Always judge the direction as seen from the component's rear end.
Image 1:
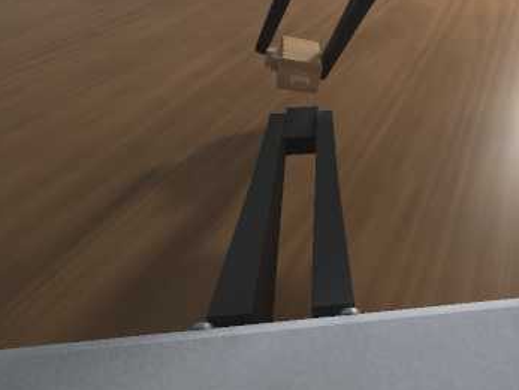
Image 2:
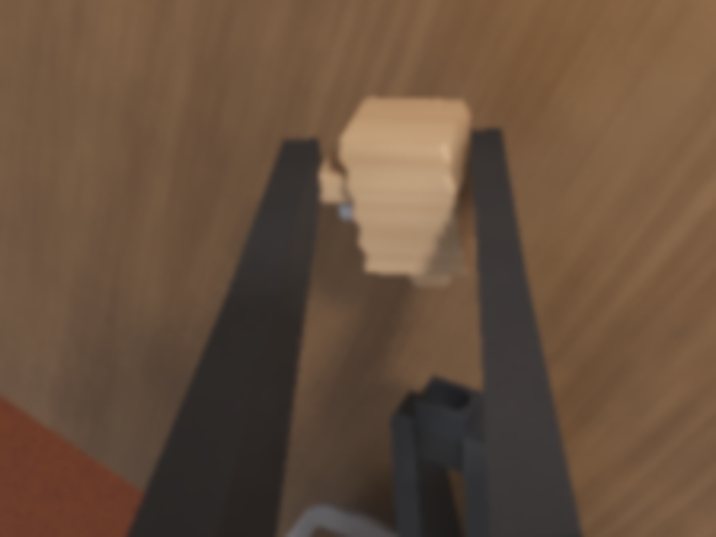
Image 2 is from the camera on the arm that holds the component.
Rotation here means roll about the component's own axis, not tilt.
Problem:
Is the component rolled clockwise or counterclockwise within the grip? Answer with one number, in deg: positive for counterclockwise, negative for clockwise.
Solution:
-14
